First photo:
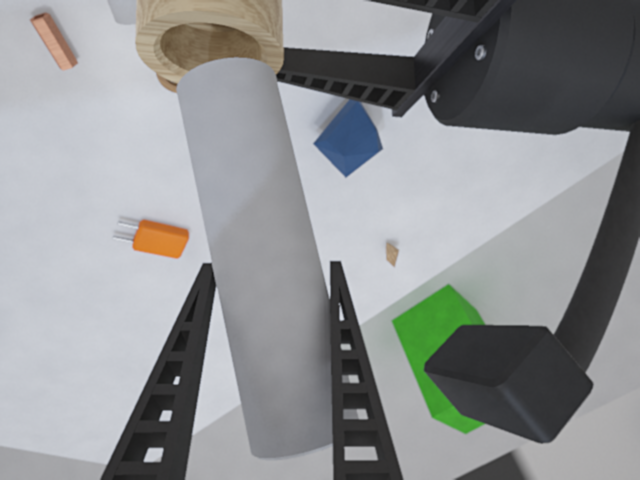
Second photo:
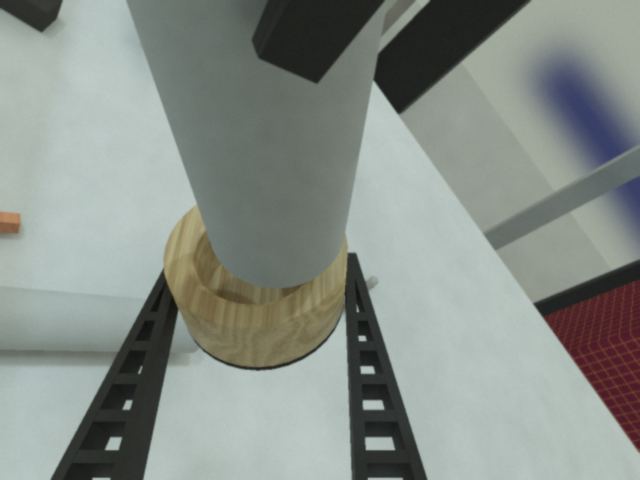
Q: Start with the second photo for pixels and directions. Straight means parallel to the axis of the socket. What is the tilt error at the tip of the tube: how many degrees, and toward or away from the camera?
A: 11.8° away from the camera
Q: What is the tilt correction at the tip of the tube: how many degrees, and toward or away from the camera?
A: 11.8° toward the camera
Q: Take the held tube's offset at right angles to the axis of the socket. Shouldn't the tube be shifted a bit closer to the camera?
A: No
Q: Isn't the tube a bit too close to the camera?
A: Yes
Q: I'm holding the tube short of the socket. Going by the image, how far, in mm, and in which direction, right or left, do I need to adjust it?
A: 6.0 mm, left
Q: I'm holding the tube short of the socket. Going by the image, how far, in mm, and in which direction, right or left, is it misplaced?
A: 6.0 mm, right
